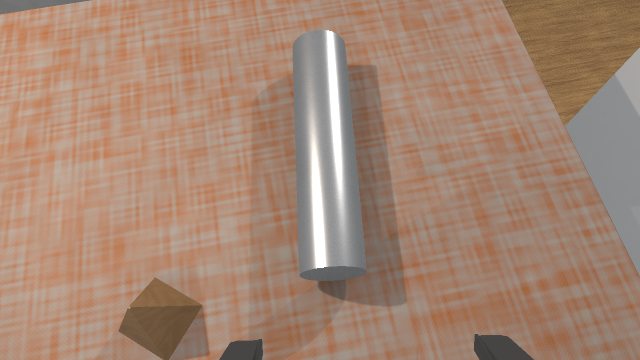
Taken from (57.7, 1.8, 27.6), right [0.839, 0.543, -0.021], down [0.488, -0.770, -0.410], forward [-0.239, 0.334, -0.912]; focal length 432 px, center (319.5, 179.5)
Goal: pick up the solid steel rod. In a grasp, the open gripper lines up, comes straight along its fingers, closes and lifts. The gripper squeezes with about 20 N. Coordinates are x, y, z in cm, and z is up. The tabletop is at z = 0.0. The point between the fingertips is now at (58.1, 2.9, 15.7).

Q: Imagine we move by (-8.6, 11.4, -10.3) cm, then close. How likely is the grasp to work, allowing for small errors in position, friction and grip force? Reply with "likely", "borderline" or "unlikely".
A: unlikely

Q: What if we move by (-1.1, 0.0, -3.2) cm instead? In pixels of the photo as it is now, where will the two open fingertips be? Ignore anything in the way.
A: (248, 332) and (412, 328)

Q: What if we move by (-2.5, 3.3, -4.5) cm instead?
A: (276, 241) and (414, 237)

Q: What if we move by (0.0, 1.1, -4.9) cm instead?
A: (299, 327) and (446, 324)

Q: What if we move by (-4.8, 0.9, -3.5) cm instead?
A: (185, 252) and (333, 249)

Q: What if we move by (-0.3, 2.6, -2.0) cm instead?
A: (311, 272) and (480, 268)
